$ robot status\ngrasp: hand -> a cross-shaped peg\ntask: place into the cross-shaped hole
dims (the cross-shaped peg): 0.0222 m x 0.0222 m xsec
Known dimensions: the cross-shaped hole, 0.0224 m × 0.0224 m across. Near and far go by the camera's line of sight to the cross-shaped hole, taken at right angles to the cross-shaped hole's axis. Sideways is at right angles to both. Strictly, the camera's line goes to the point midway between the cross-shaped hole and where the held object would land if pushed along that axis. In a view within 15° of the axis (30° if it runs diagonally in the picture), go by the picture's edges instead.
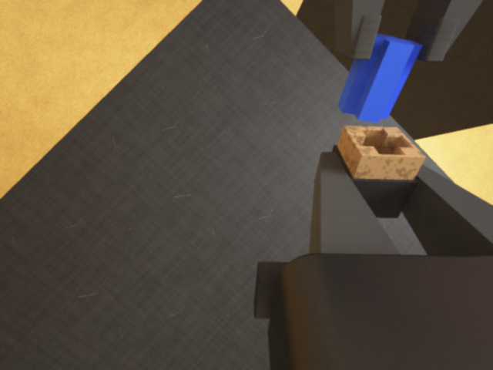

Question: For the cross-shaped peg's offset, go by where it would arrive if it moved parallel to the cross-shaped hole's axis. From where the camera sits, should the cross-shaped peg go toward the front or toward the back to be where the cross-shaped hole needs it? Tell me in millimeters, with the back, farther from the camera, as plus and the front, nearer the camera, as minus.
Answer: -15.0 mm
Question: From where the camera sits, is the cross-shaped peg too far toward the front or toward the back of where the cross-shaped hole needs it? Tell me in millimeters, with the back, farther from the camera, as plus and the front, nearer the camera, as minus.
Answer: +15.0 mm
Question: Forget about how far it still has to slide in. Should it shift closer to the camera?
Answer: Yes
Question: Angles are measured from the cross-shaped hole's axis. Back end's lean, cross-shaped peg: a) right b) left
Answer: a
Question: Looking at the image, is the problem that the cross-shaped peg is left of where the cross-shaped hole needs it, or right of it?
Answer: It's left of it.
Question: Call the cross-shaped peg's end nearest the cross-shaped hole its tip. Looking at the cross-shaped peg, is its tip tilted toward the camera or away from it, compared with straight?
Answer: toward
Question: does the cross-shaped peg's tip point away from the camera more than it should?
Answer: no
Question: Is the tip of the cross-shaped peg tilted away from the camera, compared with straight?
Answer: No
